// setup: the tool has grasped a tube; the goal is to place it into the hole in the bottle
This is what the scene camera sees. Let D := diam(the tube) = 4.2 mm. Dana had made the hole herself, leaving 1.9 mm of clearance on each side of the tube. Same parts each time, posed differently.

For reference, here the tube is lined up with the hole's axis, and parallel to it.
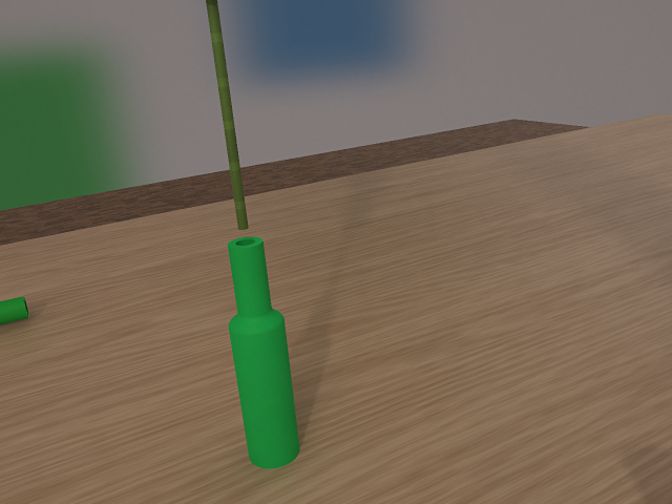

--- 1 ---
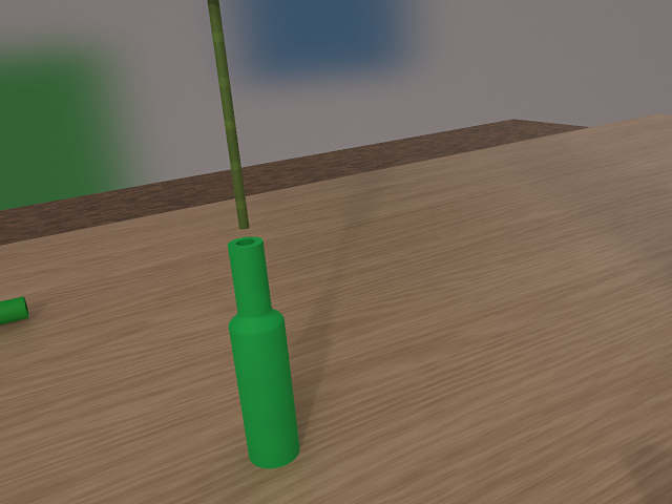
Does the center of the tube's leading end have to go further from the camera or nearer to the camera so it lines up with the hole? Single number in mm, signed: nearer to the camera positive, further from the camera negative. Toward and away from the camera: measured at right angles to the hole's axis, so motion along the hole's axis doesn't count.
0
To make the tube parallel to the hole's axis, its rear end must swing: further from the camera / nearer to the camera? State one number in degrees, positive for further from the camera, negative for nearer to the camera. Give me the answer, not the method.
0
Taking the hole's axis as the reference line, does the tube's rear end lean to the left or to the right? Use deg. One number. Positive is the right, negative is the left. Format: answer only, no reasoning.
0
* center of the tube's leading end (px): [244, 227]
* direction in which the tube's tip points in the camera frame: [0.08, 0.94, 0.34]

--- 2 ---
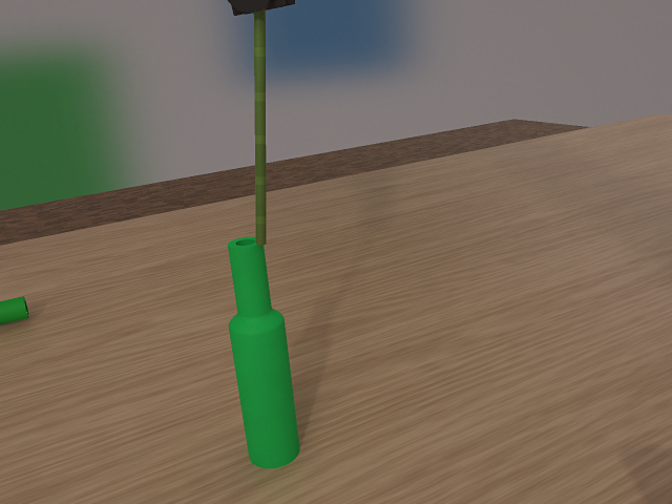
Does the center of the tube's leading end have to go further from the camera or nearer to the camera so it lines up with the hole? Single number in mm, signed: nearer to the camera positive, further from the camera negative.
-5
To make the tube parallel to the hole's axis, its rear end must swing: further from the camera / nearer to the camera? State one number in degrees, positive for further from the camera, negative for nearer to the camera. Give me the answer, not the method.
-1
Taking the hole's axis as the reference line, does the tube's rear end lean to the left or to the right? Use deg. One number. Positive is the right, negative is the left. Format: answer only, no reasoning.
7
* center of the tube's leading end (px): [261, 243]
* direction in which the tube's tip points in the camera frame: [-0.03, 0.95, 0.31]

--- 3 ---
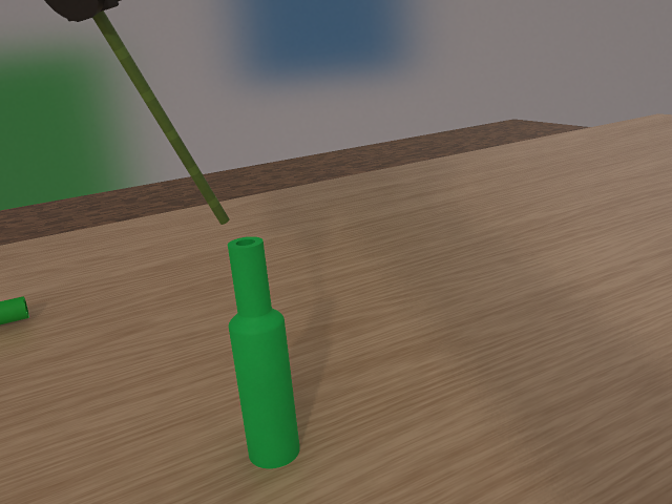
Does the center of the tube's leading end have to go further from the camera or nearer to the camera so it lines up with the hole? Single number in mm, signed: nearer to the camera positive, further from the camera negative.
-2
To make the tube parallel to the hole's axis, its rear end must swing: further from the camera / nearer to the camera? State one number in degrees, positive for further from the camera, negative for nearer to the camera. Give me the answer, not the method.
16
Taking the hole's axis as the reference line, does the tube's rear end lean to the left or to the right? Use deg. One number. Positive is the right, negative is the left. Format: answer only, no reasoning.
-19
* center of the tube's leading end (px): [224, 221]
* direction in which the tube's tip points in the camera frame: [0.35, 0.72, 0.61]

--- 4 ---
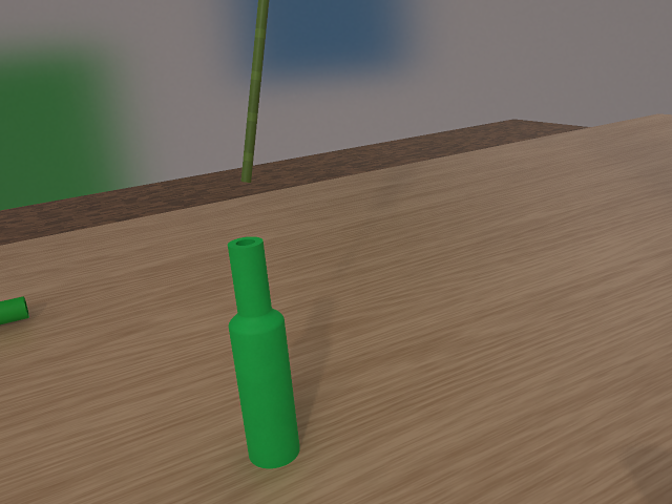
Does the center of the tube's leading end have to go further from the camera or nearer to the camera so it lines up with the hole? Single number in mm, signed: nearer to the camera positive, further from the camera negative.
6
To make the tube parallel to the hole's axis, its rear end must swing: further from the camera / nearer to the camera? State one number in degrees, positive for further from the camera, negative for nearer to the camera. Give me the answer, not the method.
-5
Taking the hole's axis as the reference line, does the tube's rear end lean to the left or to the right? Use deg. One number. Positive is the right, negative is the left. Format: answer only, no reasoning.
13
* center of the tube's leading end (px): [246, 181]
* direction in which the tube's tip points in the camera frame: [-0.13, 0.97, 0.22]

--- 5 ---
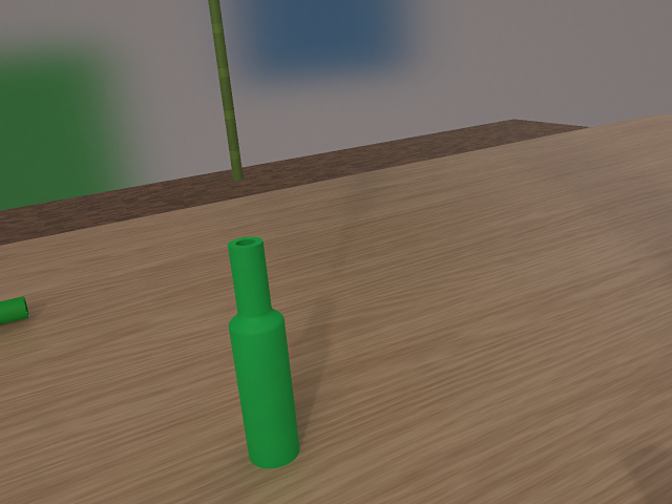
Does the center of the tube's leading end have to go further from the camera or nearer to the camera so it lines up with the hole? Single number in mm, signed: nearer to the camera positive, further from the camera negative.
6
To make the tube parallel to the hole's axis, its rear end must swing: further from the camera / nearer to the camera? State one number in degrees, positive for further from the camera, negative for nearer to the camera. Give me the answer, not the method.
0
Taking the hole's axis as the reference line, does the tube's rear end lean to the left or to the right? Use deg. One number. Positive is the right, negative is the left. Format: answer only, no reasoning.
0
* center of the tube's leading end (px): [238, 179]
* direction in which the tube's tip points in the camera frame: [0.08, 0.94, 0.34]

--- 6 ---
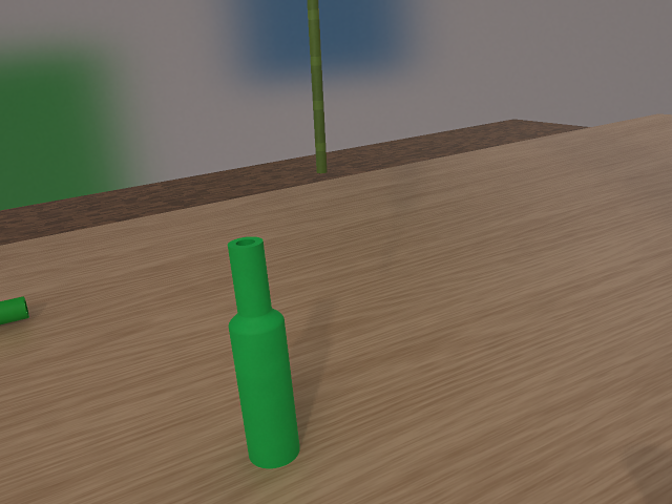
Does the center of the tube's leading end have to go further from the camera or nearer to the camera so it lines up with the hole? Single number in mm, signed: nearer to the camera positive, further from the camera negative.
-4
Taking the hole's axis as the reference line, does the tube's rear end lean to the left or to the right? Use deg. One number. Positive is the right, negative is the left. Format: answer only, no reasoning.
2
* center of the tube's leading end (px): [321, 172]
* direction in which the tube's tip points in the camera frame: [0.05, 0.94, 0.34]

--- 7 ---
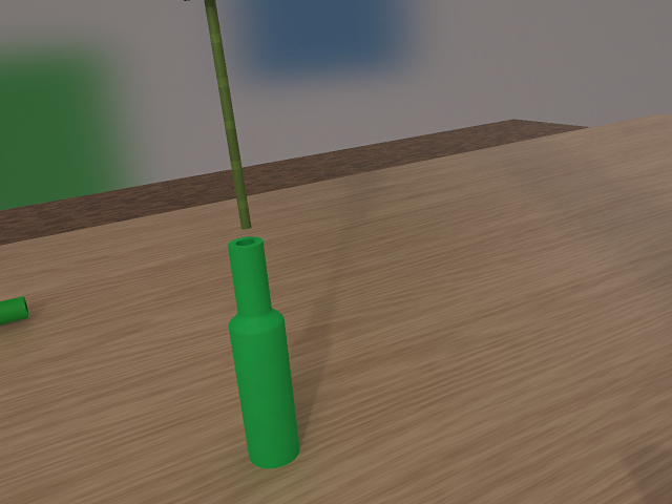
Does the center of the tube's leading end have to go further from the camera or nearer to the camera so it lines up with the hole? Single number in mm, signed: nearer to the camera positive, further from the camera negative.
1
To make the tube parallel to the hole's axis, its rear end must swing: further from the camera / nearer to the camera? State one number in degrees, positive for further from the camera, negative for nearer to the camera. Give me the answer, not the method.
-3
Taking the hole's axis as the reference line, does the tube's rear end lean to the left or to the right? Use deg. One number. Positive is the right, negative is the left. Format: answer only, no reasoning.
-1
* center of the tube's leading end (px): [246, 228]
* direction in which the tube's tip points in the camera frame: [0.11, 0.95, 0.29]
